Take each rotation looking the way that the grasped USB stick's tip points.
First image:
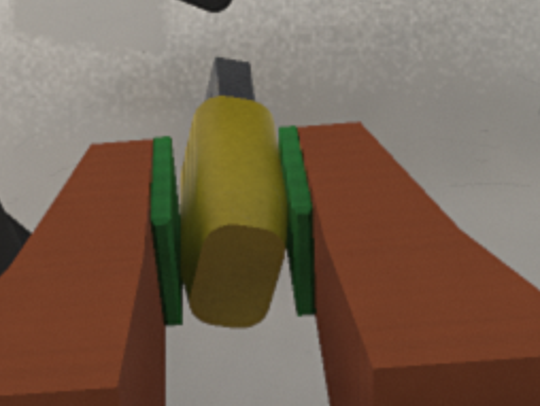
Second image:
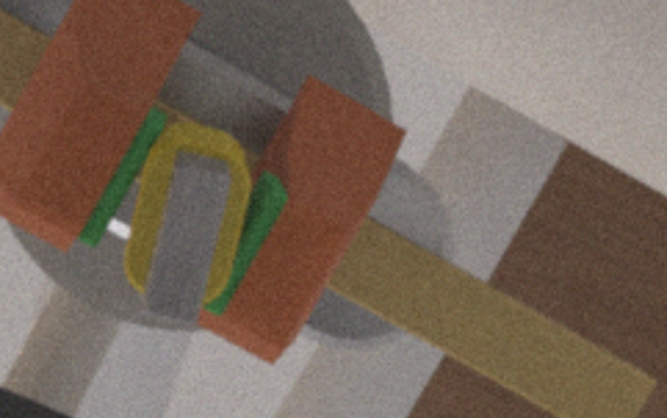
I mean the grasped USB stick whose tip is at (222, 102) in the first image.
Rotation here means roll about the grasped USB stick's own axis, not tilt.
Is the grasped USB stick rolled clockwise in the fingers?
yes

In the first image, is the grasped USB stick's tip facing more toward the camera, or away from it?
away
